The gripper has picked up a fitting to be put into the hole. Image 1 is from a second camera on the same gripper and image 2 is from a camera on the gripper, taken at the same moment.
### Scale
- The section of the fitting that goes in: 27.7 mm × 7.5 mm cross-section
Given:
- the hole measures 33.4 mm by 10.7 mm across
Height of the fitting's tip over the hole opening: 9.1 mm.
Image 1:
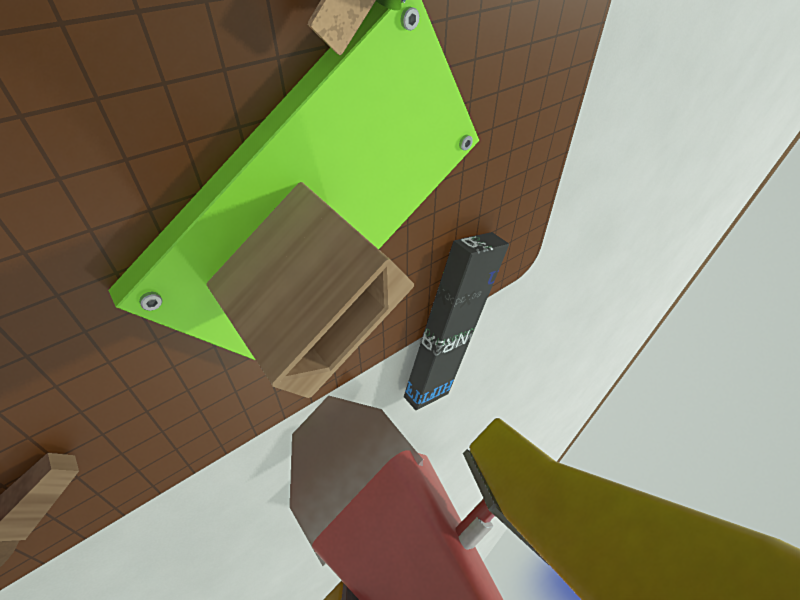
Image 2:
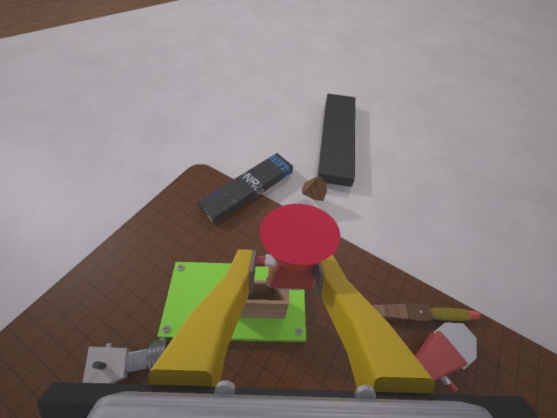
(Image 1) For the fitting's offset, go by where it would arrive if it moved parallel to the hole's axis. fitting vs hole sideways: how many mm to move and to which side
17.5 mm, right
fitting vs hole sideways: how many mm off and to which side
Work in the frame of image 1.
17.5 mm, left
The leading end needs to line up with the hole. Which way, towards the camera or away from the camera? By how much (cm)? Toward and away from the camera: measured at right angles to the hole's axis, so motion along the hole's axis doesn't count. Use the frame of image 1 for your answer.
towards, 0.52 cm
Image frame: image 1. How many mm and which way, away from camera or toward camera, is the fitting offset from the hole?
5.2 mm away from the camera.
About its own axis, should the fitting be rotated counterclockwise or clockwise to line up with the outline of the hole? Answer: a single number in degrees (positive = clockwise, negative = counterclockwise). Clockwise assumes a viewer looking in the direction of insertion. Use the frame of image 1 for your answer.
-0.7
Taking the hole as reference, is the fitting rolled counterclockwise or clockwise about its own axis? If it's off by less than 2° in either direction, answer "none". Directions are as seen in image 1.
none
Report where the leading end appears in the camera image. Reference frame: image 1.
(314, 415)
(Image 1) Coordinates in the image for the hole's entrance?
(346, 332)
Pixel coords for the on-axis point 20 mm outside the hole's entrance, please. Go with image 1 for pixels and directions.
(397, 389)
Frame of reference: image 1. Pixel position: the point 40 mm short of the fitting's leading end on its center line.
(425, 575)
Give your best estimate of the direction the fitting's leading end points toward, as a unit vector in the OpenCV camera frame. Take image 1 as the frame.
[-0.60, -0.57, 0.56]
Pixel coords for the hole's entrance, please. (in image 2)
(259, 291)
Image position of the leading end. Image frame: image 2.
(288, 287)
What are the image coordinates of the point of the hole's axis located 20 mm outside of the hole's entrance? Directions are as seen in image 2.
(259, 280)
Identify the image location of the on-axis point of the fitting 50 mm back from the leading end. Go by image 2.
(295, 254)
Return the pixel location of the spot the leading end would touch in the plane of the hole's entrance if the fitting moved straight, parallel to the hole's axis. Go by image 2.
(287, 292)
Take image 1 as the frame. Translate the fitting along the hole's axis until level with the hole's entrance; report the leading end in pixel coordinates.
(295, 388)
